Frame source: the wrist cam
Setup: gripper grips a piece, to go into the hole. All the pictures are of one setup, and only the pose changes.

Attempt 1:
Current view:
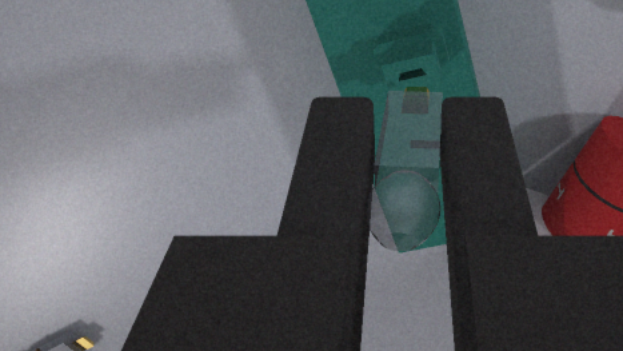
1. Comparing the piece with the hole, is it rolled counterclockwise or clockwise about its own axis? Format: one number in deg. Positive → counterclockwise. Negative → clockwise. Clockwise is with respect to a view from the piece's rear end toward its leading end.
-15.1
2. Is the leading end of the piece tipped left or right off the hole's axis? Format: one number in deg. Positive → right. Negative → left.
3.2
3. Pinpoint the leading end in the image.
(417, 89)
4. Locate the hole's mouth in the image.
(411, 74)
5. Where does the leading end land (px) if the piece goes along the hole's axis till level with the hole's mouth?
(417, 76)

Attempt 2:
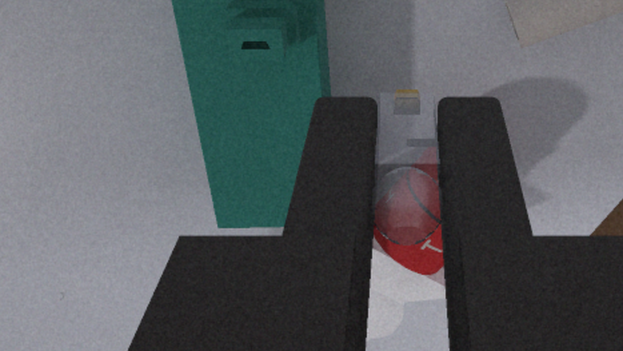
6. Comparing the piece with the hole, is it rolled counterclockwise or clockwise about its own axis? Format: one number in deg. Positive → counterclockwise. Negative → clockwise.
0.0
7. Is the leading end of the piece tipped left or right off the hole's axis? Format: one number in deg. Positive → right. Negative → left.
1.9
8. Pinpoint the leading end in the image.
(407, 91)
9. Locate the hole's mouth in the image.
(255, 45)
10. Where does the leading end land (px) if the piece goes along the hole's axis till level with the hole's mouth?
(405, 73)

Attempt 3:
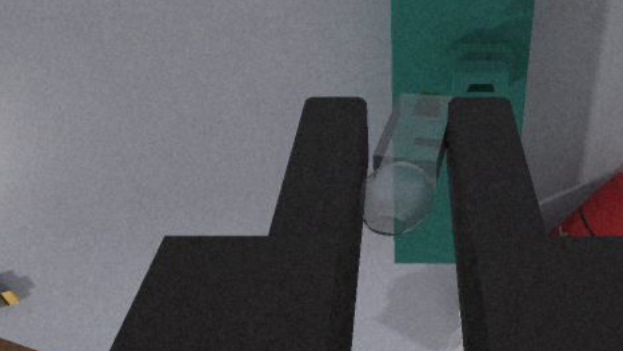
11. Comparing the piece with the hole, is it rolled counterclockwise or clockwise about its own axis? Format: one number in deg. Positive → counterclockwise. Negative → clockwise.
0.0
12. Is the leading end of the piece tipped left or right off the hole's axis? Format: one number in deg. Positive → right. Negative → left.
9.9
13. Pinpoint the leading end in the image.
(430, 94)
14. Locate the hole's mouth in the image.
(481, 88)
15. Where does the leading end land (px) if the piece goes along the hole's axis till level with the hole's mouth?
(430, 84)

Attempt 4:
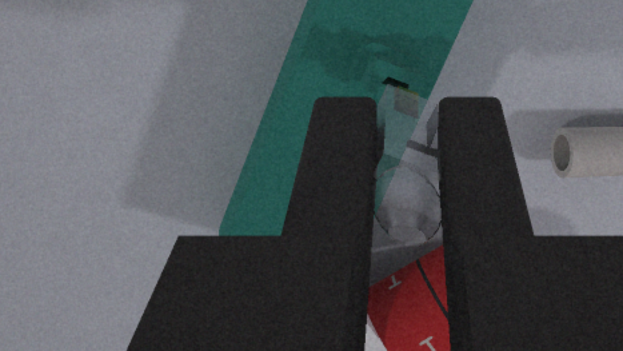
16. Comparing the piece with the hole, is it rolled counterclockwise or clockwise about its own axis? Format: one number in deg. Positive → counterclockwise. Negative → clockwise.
1.7
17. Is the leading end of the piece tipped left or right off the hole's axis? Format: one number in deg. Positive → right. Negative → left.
12.2
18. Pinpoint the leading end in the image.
(407, 91)
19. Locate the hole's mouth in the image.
(396, 84)
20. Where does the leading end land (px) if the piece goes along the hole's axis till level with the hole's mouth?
(404, 88)
